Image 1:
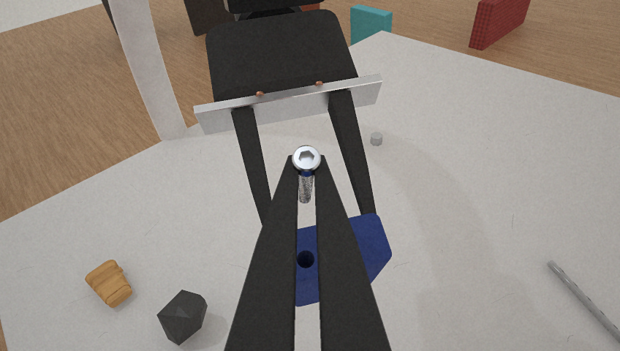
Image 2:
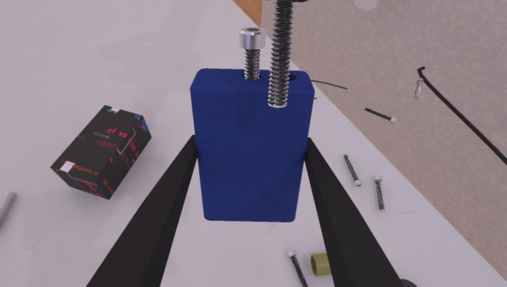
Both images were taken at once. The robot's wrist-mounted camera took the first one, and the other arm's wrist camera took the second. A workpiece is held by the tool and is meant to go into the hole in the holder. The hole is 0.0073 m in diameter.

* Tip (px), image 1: (304, 197)
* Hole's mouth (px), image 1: (305, 259)
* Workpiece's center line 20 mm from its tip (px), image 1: (305, 182)
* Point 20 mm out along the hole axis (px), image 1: (305, 244)
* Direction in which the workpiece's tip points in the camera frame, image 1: [-0.03, 0.36, 0.93]
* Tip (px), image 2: (277, 105)
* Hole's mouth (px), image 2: (287, 77)
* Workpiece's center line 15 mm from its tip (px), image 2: (280, 54)
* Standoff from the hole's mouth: 1.2 mm
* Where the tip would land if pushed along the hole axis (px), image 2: (276, 108)
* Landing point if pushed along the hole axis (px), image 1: (304, 198)
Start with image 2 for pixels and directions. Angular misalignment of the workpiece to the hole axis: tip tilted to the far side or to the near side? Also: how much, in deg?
7 deg to the near side
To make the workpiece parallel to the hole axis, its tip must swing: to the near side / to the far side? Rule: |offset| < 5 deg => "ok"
Far side
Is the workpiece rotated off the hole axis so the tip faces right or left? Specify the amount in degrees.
0 deg
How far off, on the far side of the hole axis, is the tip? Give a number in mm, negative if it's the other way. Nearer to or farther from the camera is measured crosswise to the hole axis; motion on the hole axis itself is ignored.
-26.7
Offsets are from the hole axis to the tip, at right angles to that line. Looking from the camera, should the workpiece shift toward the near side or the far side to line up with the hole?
Far side
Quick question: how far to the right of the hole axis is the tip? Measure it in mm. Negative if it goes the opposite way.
-2.5
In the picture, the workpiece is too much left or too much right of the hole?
Too much left
